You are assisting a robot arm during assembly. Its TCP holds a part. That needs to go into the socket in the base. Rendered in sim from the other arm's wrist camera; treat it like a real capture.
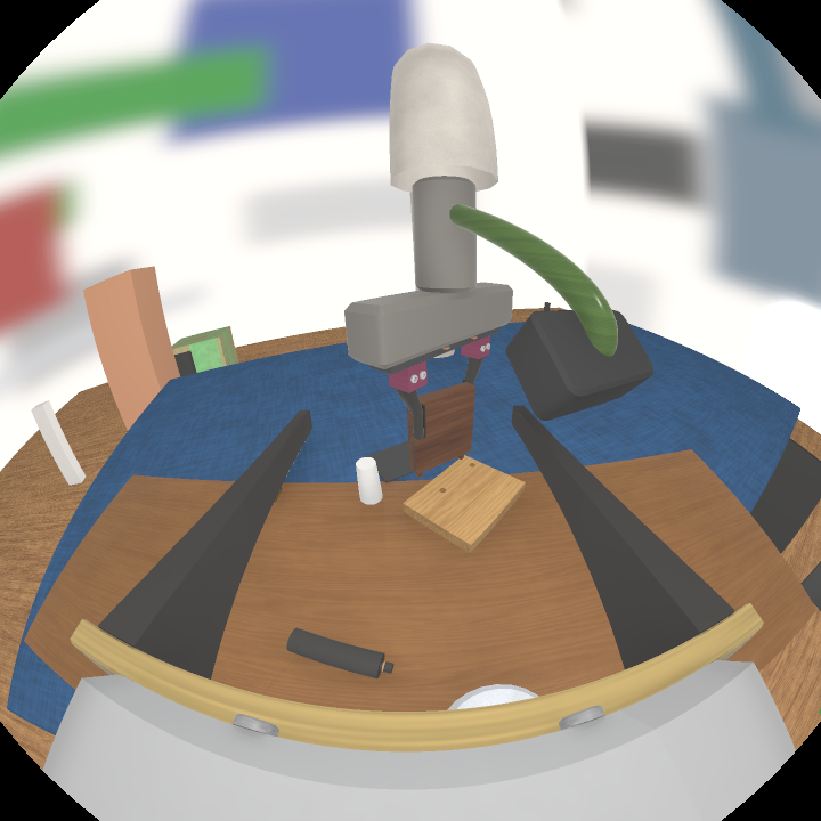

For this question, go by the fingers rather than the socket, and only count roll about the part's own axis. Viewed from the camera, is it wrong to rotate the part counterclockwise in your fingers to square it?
No
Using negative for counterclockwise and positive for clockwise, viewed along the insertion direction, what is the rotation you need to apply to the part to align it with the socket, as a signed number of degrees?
-15°
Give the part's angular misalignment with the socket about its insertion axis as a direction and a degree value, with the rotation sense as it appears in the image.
clockwise 15 deg
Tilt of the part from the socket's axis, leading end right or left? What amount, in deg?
1° left
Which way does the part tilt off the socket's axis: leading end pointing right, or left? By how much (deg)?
1° left
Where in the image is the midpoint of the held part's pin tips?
(441, 466)
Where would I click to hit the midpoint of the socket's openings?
(458, 477)
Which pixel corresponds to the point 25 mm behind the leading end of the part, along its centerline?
(441, 442)
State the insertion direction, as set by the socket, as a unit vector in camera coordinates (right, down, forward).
[0.05, 0.87, 0.49]
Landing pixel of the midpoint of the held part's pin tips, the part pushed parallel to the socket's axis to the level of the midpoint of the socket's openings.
(441, 476)
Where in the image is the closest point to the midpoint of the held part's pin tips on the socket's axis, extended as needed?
(458, 467)
